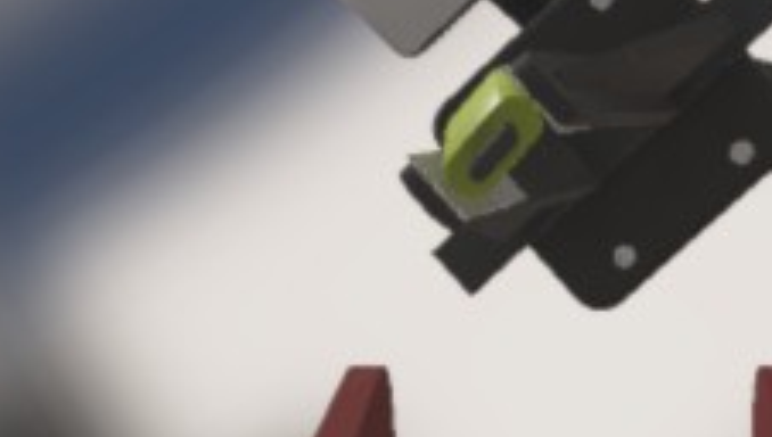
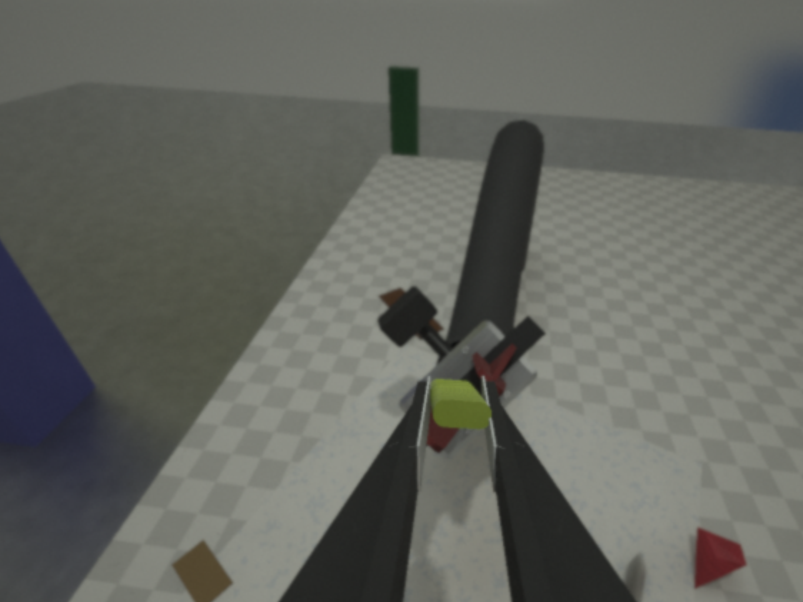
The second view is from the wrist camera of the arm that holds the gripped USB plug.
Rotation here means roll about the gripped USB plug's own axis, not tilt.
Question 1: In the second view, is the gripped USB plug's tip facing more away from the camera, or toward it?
Away
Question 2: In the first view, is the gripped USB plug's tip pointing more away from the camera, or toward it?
Toward
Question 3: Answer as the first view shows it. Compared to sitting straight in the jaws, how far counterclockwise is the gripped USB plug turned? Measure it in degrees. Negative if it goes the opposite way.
+5
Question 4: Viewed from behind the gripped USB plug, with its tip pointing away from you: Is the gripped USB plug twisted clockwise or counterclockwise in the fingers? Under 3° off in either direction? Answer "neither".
Clockwise
